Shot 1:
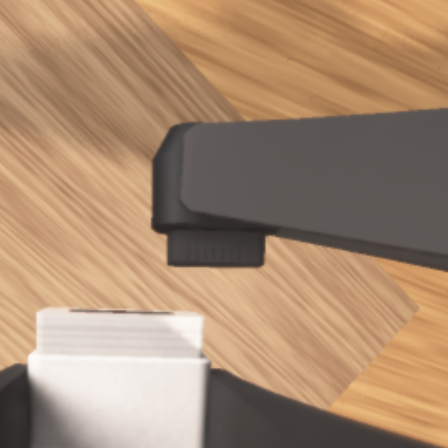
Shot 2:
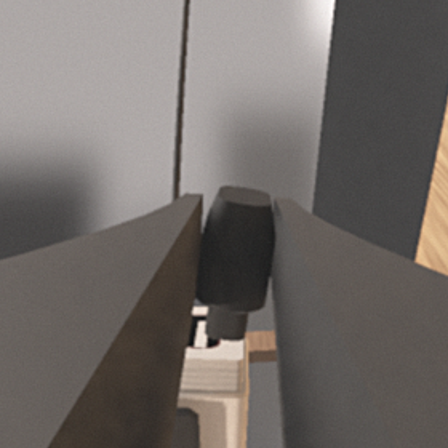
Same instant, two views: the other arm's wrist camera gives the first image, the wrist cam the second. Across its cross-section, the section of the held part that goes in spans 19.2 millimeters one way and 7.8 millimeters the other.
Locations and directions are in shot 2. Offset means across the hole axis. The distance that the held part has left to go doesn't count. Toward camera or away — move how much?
18.5 mm away from the camera.
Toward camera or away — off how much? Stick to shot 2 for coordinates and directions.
18.5 mm toward the camera.
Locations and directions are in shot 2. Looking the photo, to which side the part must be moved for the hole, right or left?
Left
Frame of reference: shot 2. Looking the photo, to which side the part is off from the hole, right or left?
Right
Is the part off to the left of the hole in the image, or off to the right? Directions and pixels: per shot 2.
It's off to the right.
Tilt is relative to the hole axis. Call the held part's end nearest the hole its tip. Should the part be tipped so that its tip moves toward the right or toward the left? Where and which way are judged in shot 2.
Its tip should move toward the right.
